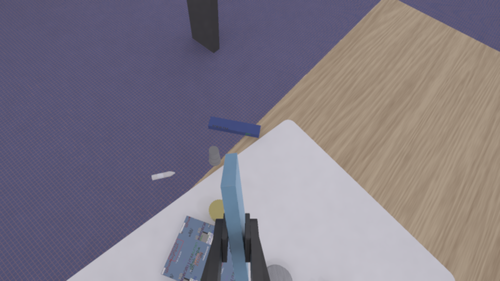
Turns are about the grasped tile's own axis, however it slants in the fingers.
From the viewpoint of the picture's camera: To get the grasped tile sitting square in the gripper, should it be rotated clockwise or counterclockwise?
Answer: Clockwise
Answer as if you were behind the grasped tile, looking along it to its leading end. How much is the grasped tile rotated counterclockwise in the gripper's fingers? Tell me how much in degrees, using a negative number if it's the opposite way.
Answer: +7.0
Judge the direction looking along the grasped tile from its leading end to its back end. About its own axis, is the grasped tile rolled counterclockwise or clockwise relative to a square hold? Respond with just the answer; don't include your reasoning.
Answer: Clockwise
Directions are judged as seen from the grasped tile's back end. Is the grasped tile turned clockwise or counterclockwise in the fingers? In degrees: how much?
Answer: Counterclockwise, 7.0°
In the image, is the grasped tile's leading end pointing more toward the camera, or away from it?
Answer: Away
